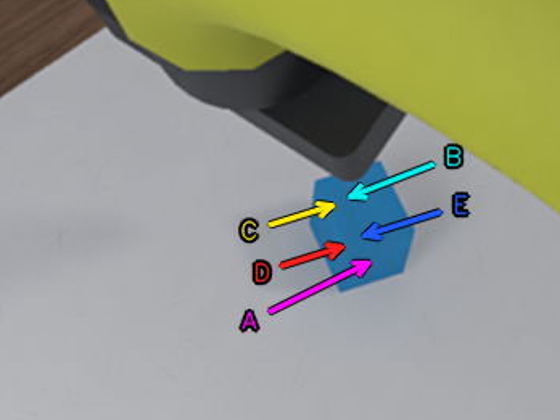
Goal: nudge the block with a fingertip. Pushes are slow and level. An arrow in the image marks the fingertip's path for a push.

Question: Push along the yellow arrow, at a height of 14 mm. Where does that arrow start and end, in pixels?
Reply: From (270, 224) to (331, 205)

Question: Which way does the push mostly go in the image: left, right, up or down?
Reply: right

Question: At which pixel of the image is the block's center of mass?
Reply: (360, 227)

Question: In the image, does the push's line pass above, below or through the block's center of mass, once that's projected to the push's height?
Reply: Above it

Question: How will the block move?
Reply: It slides, and turns clockwise by about 20° (seen from above).
